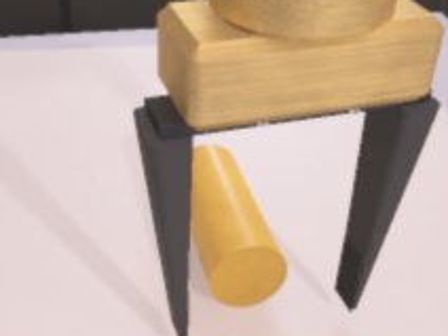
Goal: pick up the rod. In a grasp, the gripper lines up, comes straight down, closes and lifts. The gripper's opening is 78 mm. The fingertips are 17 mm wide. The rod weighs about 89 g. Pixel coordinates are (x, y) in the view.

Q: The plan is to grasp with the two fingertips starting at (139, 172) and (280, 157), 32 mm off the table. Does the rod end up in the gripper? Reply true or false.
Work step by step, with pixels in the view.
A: Way in: clear.
The fingers overlap it by 6 mm from their tips.
They meet a corner or a slope.
That's too steep for friction to hold.
Answer: false
